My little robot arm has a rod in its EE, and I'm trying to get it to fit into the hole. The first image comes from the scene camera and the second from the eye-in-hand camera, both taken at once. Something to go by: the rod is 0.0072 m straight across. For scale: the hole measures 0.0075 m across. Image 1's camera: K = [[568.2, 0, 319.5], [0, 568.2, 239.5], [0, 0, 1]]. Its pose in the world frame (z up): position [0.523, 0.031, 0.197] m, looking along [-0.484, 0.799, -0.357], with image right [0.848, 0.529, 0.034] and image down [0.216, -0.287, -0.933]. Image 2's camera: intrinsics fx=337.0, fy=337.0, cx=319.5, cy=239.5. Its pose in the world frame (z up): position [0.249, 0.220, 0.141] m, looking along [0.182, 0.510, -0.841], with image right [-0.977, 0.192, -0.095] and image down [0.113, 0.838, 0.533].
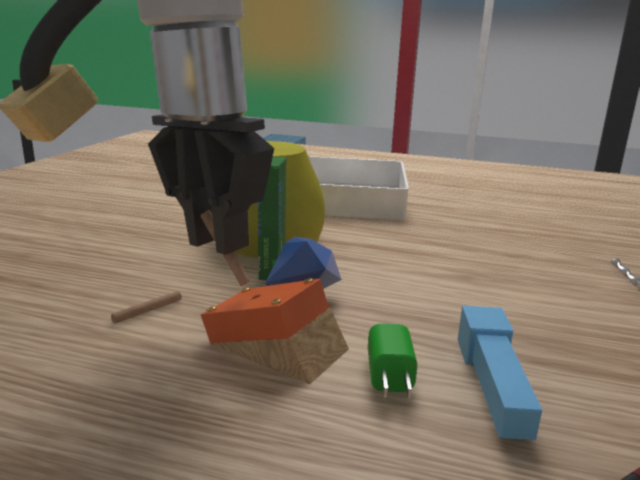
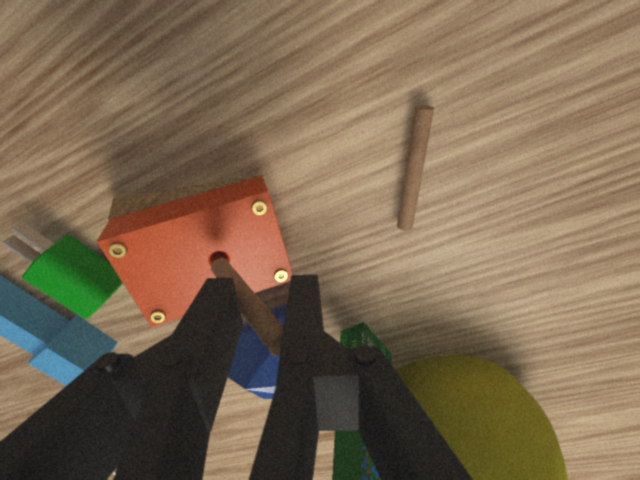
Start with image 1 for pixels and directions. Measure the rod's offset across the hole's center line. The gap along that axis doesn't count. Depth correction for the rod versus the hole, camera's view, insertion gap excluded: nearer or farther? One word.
farther

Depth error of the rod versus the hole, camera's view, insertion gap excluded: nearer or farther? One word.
nearer

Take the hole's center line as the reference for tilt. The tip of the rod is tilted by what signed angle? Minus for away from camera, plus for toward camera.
+13.1°

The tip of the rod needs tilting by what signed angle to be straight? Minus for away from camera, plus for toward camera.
-13.1°

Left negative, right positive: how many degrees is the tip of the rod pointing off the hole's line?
11.5°

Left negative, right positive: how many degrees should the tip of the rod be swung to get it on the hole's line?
-11.5°
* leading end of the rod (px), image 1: (245, 283)
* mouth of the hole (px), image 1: (254, 297)
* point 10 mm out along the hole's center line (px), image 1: (249, 282)
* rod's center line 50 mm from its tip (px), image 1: (207, 216)
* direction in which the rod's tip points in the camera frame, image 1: [0.50, 0.86, -0.05]
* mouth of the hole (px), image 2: (219, 259)
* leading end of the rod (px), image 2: (219, 266)
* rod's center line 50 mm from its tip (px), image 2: (277, 340)
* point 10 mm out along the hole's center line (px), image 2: (219, 272)
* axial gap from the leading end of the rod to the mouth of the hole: 10.5 mm
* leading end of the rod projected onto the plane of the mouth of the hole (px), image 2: (219, 253)
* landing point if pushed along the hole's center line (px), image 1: (250, 298)

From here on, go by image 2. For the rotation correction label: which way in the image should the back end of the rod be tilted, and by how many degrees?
Left, 16.9°

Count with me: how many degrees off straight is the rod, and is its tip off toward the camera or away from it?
4.0 degrees, away from the camera.
